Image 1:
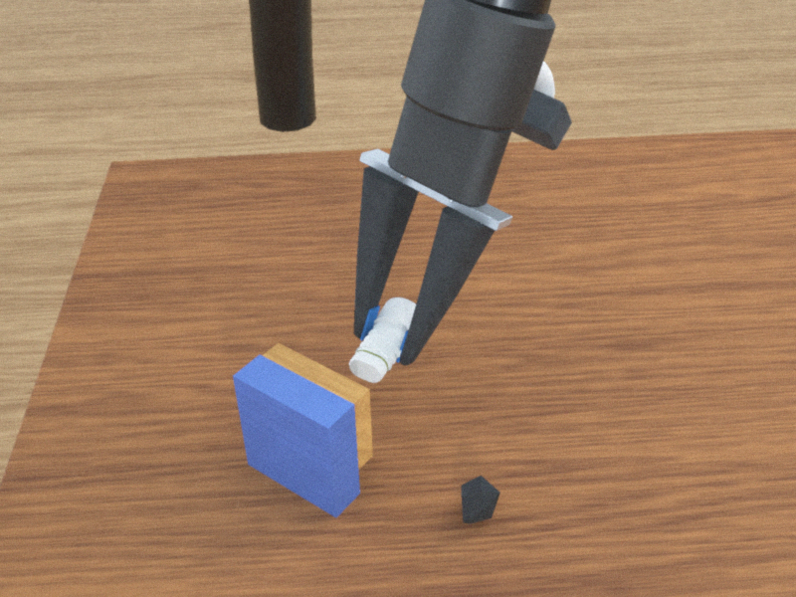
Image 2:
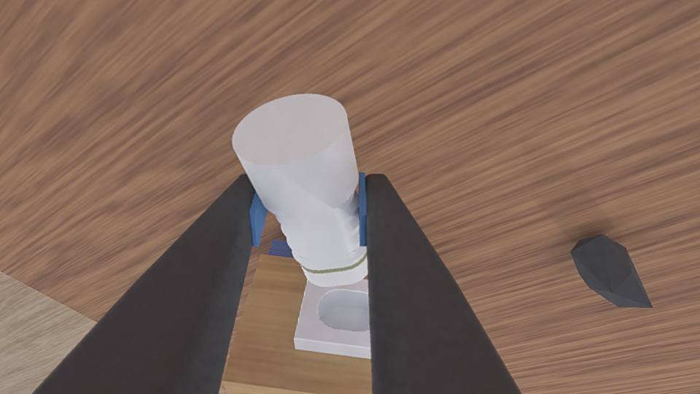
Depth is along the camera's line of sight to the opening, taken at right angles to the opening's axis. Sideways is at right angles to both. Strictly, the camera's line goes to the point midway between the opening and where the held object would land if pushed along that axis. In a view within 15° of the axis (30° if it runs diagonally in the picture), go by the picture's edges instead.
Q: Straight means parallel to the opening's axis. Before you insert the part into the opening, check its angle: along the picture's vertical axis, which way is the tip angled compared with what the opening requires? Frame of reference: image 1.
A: Down
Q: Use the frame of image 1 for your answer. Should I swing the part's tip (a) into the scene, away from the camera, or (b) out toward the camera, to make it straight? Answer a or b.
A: a
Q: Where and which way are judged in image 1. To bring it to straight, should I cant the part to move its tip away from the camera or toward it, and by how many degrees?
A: Tip away from the camera, 7°
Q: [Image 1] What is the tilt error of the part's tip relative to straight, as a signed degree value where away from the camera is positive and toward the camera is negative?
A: -7°
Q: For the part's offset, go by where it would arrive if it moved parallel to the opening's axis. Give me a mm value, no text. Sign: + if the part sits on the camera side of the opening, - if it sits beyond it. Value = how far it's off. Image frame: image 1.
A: -1.9
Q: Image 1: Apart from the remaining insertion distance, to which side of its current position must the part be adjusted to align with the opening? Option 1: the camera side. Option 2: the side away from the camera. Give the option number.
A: 1
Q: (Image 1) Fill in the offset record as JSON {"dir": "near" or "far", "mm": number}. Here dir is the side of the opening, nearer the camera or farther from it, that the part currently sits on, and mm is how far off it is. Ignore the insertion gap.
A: {"dir": "far", "mm": 1.9}
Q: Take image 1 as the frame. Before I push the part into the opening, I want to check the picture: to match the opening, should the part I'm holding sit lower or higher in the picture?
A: lower
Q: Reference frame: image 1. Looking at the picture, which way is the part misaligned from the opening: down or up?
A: Up
